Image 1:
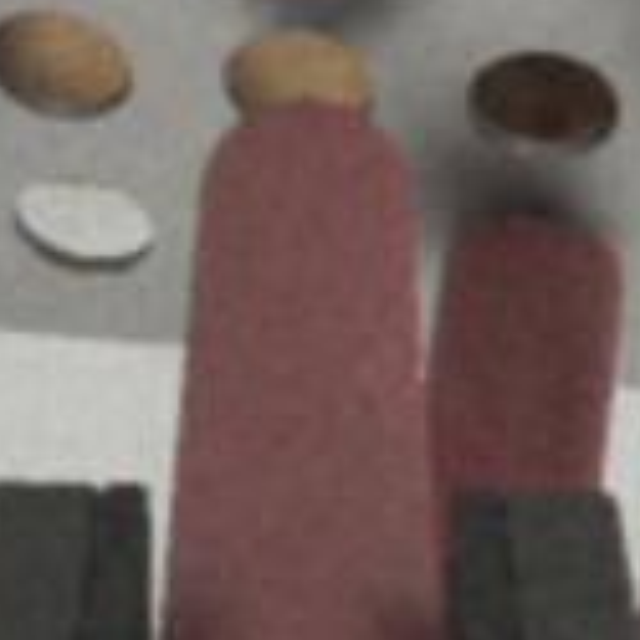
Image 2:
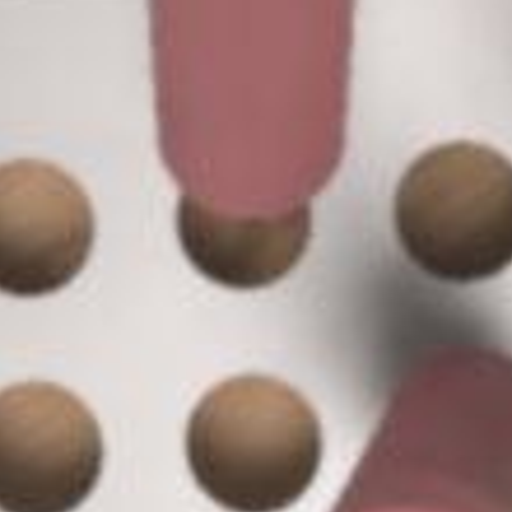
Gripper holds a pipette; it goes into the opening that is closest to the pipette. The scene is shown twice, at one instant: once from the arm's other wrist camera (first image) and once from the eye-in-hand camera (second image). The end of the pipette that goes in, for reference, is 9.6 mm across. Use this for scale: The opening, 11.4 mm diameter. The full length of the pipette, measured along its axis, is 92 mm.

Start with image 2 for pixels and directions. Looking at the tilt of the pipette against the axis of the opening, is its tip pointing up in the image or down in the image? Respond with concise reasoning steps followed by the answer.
Tip at (251, 219)
30 mm back along its center line: (251, 57)
If it were straight, that would be at (197, 251)
The difference has a component of 191.9 px up in the image
At about 14.19 px/mm, that's 191.9 / 14.19 = 13.5 mm
Its rear end leans asin(13.5 / 30) = 27° that way, so its tip points down in the image
=> down
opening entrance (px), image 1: (298, 86)
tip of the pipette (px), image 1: (306, 106)
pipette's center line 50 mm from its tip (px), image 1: (301, 419)
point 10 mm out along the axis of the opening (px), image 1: (278, 191)
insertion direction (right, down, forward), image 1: [0.13, -0.87, 0.47]
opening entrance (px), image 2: (243, 219)
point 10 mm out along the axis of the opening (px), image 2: (226, 229)
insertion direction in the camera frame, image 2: [0.13, 0.11, 0.99]
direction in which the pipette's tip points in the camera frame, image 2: [0.00, 0.55, 0.83]
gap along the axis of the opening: 1.9 mm
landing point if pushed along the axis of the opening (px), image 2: (254, 217)
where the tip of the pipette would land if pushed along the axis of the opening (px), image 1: (310, 86)
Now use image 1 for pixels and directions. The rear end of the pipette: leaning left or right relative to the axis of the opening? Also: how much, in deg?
right, 3°
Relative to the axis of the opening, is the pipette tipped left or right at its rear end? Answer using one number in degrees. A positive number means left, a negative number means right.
-3
